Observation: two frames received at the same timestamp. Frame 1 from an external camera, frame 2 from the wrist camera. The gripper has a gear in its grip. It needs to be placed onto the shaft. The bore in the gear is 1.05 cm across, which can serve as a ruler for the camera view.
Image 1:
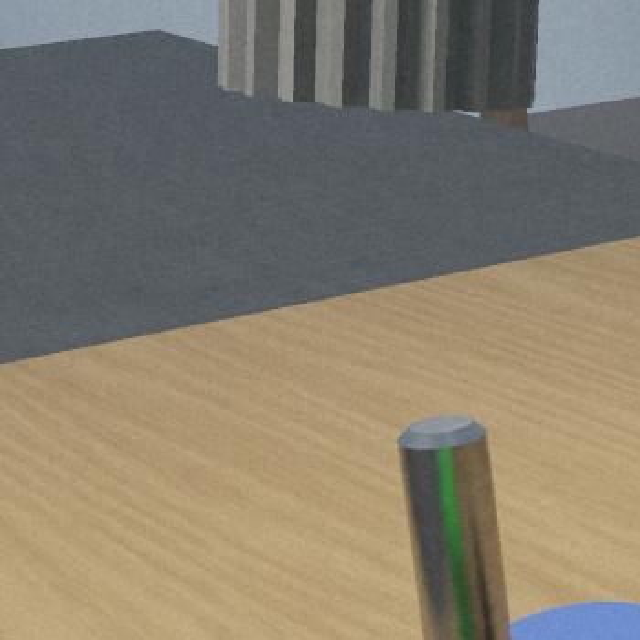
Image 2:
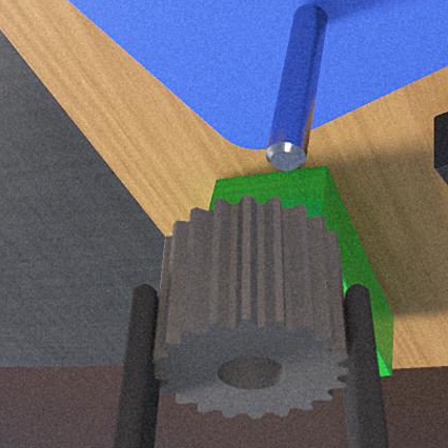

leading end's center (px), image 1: [377, 94]
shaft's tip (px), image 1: [440, 423]
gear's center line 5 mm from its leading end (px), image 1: [379, 43]
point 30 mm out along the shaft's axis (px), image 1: [402, 124]
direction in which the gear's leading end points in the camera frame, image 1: [-0.08, 0.97, 0.24]
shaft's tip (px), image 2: [285, 161]
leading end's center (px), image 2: [251, 252]
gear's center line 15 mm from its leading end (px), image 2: [251, 327]
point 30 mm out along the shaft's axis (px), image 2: [264, 279]
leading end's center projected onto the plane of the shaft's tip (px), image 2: [276, 125]
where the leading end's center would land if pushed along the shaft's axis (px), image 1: [417, 399]
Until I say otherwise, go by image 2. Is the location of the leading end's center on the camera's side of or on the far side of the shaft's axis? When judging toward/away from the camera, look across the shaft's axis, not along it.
camera's side
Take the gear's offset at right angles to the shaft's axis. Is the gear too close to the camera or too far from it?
Too close
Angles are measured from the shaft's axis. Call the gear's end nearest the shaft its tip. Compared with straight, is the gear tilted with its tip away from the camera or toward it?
It's tilted with its tip away from the camera.
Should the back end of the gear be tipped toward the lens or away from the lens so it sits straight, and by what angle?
Away from the lens, 3°
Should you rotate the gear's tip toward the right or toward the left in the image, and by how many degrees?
Toward the right, 9°
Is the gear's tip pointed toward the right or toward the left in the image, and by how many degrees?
Toward the left, 9°
